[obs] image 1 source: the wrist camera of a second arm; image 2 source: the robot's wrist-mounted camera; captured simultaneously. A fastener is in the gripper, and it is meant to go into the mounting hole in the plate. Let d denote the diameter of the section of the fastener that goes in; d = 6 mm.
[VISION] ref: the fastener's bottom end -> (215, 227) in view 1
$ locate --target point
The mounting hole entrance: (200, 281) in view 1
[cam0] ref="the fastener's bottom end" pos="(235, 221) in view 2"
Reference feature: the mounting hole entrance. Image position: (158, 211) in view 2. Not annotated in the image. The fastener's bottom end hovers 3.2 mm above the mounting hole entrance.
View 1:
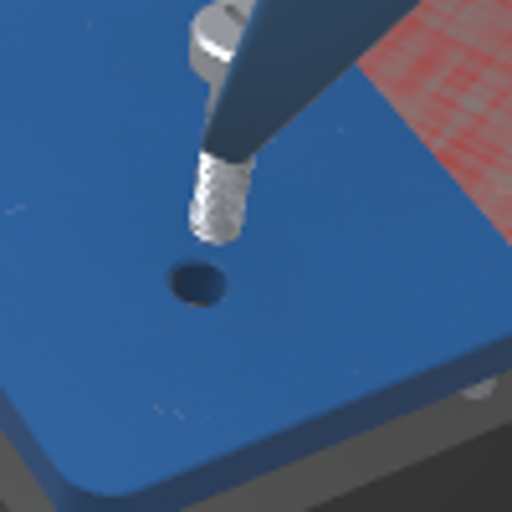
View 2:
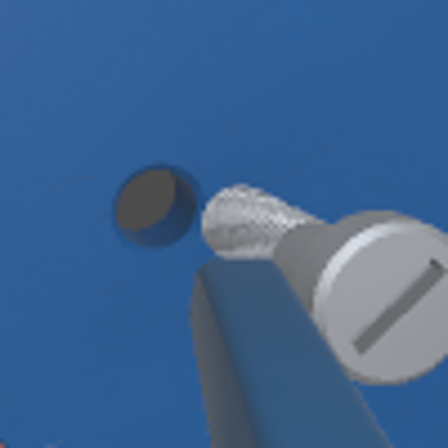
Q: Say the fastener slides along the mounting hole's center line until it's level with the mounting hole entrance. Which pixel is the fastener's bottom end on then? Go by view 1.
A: (212, 248)

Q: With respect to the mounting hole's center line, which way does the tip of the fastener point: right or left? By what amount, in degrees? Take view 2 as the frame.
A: 7° left

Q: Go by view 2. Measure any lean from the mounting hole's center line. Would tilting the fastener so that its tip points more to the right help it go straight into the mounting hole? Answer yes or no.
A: yes

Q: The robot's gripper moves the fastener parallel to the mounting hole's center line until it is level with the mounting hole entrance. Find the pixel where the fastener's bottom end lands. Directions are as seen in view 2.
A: (223, 211)

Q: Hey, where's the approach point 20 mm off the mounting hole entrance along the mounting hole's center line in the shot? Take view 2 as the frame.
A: (232, 274)

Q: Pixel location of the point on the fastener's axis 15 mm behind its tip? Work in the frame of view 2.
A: (323, 267)

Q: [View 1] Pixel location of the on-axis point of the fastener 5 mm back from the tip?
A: (221, 191)

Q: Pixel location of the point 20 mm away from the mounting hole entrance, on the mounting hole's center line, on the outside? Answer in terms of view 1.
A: (219, 146)

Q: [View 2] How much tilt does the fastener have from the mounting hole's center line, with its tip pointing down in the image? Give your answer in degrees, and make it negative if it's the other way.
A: 0

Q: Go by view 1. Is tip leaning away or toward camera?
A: toward
